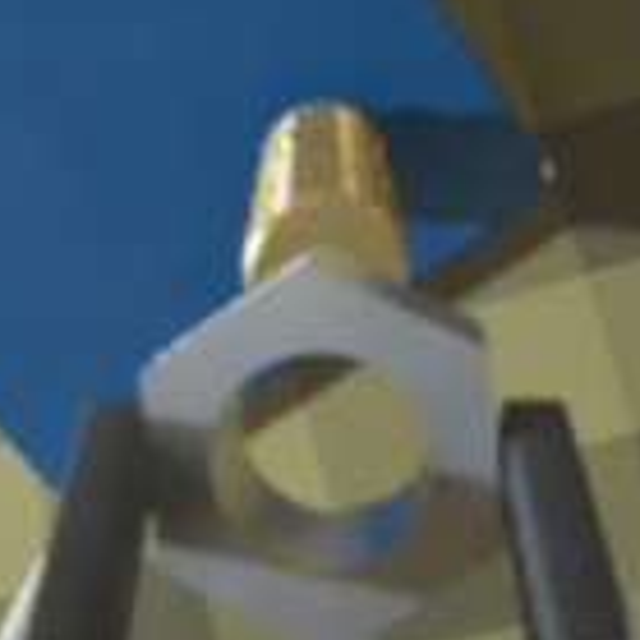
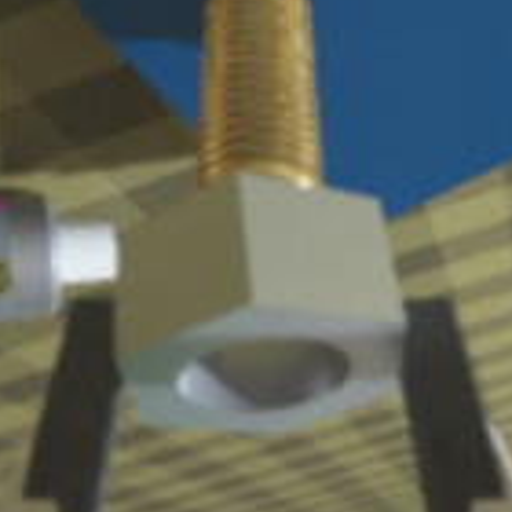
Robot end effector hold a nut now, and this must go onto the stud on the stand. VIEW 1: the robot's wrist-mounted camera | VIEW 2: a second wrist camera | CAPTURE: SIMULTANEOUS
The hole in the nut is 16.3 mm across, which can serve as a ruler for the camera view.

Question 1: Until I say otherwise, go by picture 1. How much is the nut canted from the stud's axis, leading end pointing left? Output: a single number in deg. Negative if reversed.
-5.4

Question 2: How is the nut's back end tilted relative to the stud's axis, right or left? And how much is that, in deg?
left, 5.4°

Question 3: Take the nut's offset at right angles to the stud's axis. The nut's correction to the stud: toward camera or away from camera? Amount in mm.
Toward camera, 8.0 mm.

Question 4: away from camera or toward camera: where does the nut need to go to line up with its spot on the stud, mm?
toward camera, 8.0 mm

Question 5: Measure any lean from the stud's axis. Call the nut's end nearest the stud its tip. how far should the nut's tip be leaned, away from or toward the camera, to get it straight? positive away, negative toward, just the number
-12.0°

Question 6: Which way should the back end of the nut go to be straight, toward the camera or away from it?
Away from the camera, by 12.0°.
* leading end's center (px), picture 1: (335, 417)
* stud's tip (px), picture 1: (327, 275)
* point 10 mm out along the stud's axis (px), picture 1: (328, 313)
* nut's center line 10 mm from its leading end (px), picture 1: (324, 448)
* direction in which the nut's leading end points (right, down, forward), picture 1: [0.10, -0.07, 0.99]
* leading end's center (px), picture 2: (252, 253)
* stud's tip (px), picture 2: (258, 216)
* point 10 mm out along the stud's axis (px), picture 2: (258, 279)
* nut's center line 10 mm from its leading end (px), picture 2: (262, 342)
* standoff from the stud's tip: 13.5 mm
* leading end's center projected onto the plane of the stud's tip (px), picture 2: (252, 166)
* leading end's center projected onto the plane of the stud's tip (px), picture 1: (333, 354)

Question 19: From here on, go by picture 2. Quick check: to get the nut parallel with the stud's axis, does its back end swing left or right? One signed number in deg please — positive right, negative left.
-5.8
